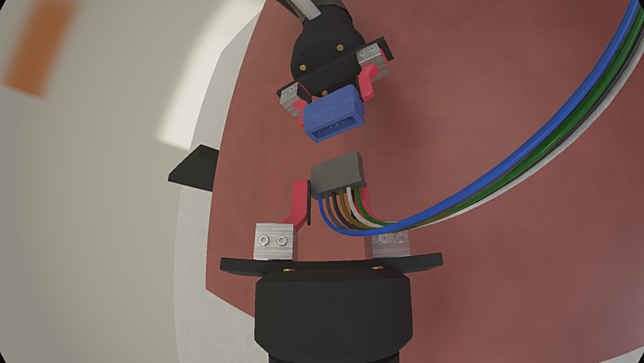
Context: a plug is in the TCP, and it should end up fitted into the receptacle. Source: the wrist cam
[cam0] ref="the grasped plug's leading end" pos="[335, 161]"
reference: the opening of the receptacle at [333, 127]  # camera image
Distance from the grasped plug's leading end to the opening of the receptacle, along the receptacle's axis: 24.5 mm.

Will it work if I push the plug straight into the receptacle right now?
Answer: Yes. It's lined up and straight, so guide it straight in.

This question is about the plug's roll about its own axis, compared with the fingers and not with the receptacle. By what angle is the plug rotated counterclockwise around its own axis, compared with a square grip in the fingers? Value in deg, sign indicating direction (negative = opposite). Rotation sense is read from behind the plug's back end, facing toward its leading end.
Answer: 32

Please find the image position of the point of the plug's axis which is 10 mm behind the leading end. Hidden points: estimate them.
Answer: [336, 177]

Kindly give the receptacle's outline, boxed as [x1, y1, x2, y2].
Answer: [311, 115, 357, 139]

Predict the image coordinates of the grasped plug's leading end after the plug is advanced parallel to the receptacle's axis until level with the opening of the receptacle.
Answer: [334, 127]

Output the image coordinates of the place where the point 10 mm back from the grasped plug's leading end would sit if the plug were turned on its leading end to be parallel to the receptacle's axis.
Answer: [336, 177]
